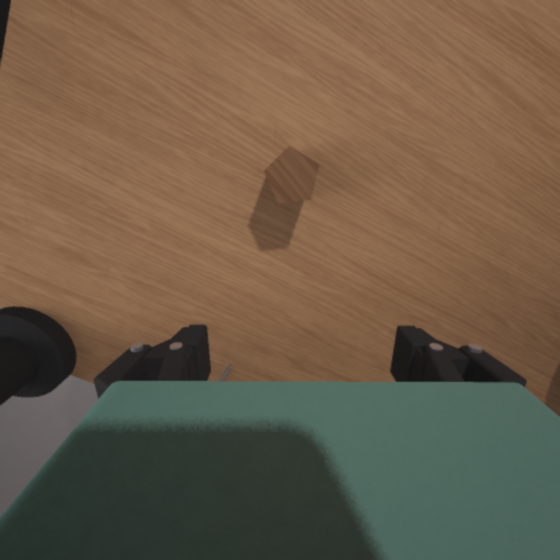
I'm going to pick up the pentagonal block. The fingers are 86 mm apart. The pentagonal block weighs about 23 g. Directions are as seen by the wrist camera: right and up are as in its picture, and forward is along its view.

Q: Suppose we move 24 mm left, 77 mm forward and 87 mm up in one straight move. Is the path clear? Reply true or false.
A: true

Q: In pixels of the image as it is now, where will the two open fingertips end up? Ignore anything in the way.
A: (203, 205) and (319, 206)

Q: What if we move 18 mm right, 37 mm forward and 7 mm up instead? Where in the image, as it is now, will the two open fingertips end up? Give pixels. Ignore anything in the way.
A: (255, 321) and (399, 322)
